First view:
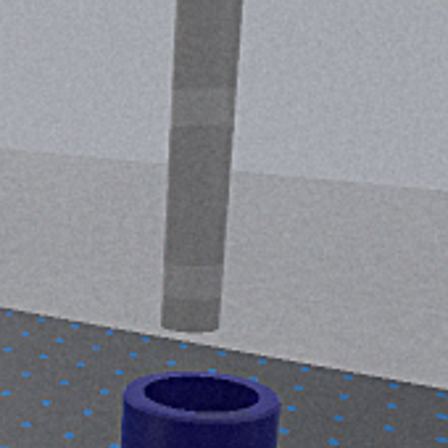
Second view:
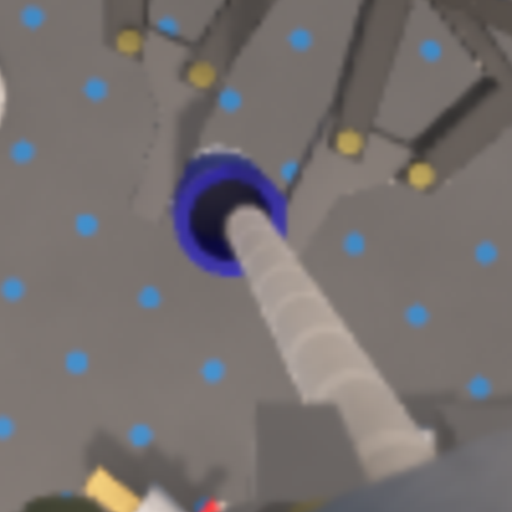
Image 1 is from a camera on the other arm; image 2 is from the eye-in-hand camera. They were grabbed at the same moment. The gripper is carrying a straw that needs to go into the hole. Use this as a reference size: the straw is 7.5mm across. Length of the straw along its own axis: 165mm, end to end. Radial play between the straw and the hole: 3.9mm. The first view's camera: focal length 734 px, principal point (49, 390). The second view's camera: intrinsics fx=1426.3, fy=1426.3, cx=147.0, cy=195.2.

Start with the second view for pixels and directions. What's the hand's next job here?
It's lined up and straight, so push it straight in.
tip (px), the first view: (189, 325)
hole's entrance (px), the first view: (200, 392)
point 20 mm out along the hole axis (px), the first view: (211, 240)
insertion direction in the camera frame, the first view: [0.00, 0.95, 0.32]
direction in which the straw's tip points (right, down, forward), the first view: [0.00, 0.95, 0.31]
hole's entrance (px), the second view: (230, 220)
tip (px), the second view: (247, 227)
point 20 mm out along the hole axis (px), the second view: (238, 235)
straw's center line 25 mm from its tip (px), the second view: (260, 248)
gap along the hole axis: 9.3 mm
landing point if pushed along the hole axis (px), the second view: (243, 221)
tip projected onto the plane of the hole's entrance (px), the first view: (185, 395)
